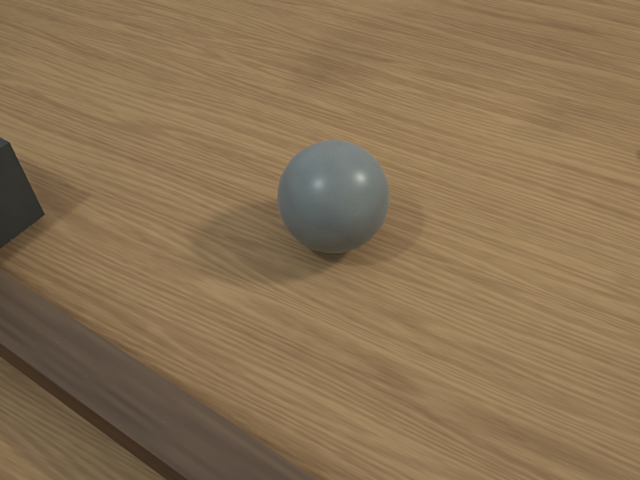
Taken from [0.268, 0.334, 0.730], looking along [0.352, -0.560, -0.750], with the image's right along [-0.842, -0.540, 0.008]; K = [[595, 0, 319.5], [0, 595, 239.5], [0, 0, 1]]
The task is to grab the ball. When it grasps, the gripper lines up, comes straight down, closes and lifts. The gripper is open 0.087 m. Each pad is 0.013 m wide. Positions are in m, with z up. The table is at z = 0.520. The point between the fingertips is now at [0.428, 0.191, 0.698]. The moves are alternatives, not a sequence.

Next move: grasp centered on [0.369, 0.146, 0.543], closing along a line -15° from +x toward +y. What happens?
A finger catches its edge, and pushes it aside.

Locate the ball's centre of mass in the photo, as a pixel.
[333, 197]

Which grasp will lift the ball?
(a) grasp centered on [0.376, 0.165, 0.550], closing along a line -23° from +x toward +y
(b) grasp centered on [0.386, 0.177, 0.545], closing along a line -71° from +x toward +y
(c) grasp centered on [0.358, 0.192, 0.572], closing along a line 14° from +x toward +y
(a)

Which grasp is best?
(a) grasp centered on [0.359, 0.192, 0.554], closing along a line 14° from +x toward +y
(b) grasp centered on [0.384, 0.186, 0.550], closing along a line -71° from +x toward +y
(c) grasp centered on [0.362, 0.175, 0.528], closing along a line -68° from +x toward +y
(c)
